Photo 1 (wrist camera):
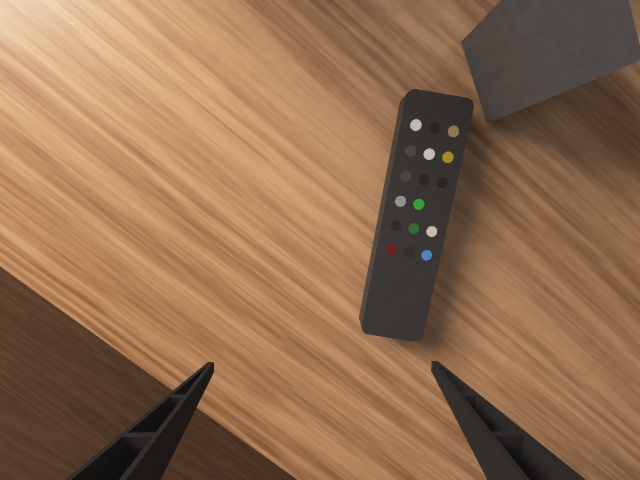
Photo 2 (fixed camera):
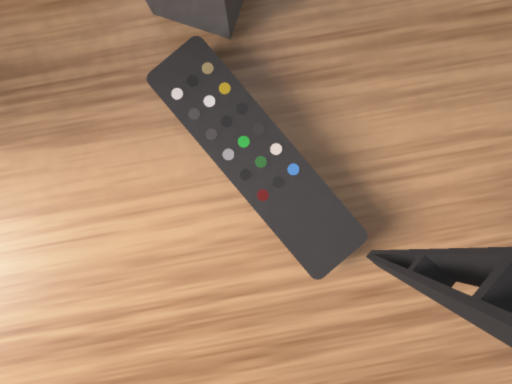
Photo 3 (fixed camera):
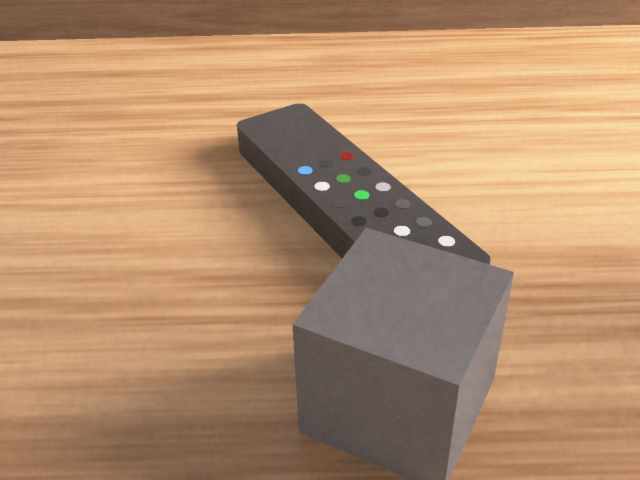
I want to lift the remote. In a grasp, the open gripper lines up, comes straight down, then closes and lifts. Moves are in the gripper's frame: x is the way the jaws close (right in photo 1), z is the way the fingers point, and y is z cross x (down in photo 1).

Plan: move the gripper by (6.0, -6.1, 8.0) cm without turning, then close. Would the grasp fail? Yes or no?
No

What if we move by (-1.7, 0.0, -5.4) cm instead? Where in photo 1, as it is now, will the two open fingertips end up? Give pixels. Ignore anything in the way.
(104, 459) and (433, 458)

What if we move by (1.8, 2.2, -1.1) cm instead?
(249, 425) and (477, 424)

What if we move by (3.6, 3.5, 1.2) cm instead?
(294, 417) and (490, 416)

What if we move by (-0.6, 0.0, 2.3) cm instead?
(215, 344) and (405, 343)

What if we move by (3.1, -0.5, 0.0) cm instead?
(278, 357) and (497, 356)

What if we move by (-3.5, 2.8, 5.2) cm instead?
(187, 365) and (348, 364)

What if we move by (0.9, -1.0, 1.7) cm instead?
(241, 332) and (439, 331)

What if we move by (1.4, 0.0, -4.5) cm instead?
(211, 437) and (515, 436)
